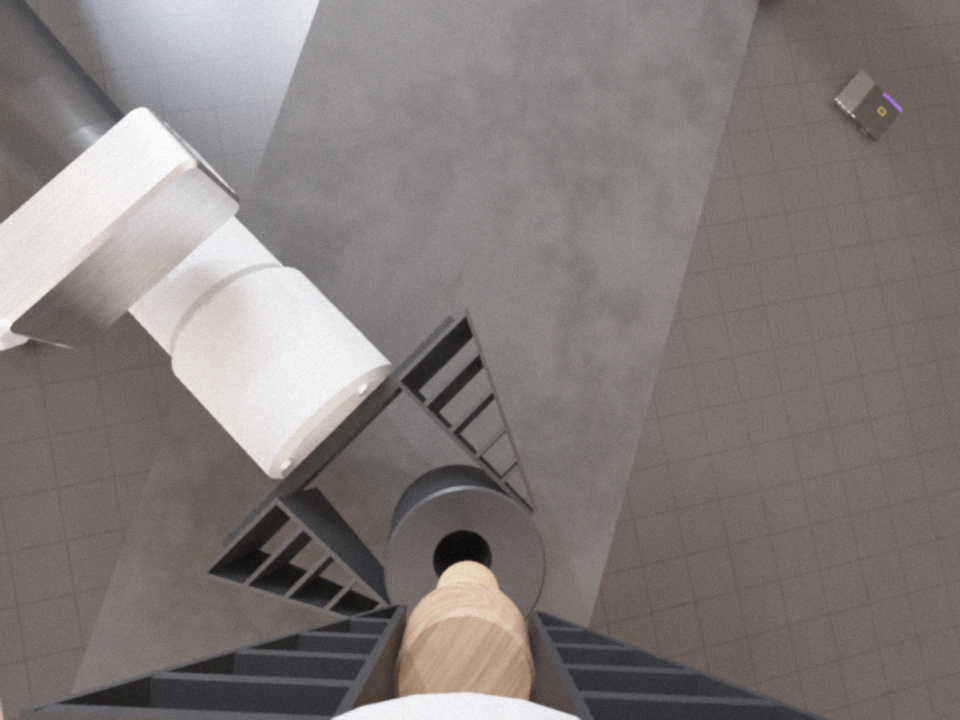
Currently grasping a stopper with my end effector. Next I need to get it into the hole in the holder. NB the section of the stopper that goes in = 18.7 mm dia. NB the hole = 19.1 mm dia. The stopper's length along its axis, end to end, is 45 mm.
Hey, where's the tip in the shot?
[467, 592]
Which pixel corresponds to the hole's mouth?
[462, 559]
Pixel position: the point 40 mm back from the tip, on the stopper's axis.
[465, 669]
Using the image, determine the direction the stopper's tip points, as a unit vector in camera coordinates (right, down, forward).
[-0.01, 0.02, 1.00]
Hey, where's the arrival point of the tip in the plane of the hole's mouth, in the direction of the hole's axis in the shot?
[458, 550]
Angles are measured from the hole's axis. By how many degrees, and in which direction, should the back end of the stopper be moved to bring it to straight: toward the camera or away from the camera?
2°, away from the camera
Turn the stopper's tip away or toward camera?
toward
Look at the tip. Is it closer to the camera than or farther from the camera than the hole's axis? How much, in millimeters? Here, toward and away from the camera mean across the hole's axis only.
Closer, 3 mm
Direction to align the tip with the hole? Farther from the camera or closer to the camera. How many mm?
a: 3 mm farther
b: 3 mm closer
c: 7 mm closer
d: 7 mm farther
a
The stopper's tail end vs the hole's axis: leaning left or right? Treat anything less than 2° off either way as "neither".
Left
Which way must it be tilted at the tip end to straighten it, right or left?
left
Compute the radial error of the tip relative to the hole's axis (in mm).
3 mm
